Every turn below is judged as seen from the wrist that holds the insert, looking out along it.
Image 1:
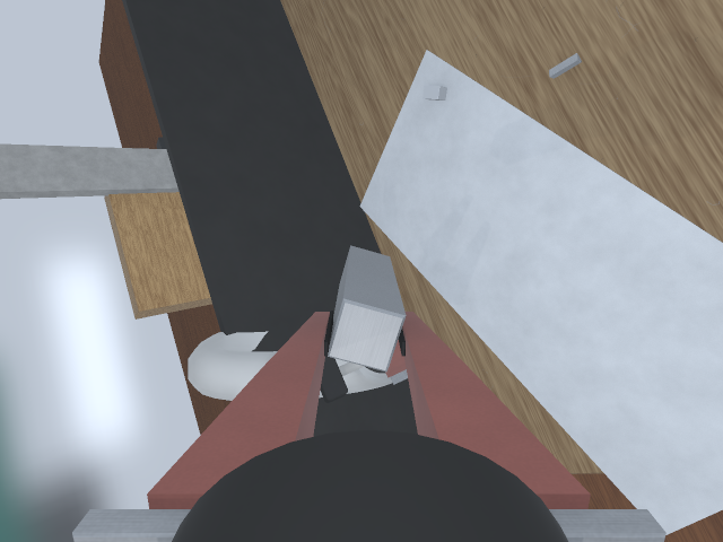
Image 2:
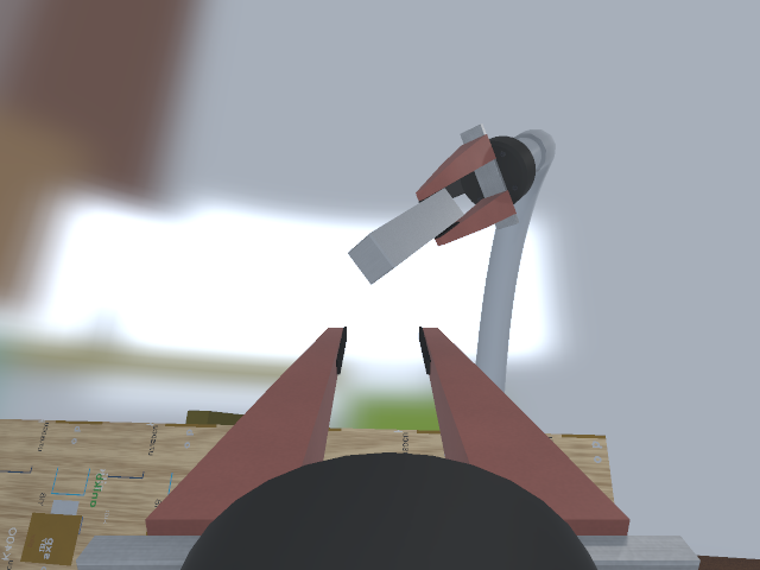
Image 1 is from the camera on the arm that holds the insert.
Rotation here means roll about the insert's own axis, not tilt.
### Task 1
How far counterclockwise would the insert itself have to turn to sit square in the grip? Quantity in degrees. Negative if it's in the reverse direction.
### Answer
16
